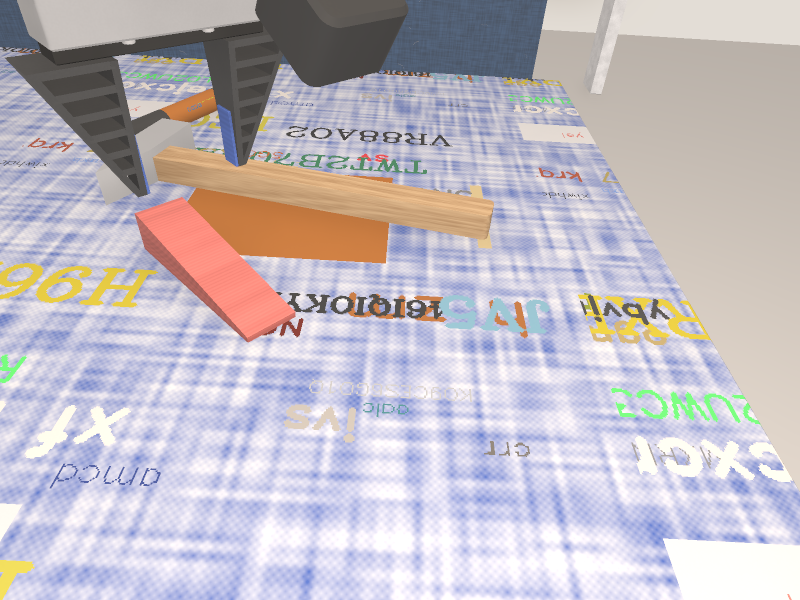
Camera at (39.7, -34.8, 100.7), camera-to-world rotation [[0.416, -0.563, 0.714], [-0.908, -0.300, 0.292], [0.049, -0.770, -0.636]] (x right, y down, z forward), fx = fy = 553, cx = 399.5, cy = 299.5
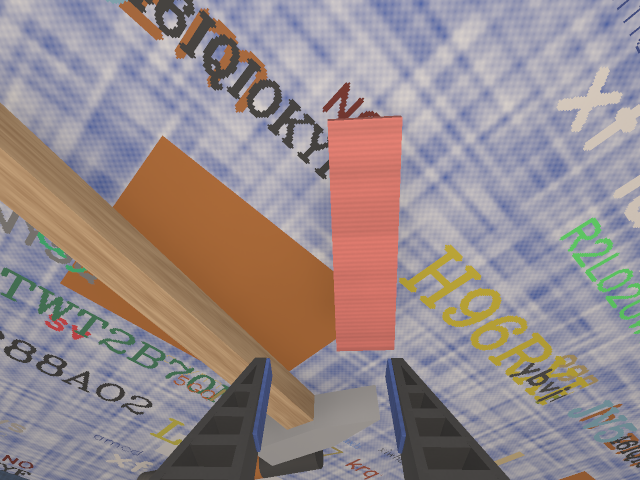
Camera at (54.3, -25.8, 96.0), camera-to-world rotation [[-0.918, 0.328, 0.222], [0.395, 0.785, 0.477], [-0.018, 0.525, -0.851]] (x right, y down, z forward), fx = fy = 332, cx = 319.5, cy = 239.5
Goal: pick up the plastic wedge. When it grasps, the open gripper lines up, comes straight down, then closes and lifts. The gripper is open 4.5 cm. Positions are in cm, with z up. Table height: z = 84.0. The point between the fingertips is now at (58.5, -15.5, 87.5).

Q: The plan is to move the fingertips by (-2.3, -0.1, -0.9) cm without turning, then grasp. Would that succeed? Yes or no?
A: No

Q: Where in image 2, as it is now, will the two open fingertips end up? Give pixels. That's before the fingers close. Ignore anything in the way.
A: (324, 332) and (438, 332)

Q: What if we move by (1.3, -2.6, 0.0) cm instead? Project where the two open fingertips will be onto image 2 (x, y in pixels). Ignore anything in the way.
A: (207, 331) and (330, 332)

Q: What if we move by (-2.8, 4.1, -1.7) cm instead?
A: (368, 373) and (463, 373)

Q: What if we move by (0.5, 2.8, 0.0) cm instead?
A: (290, 408) and (393, 409)
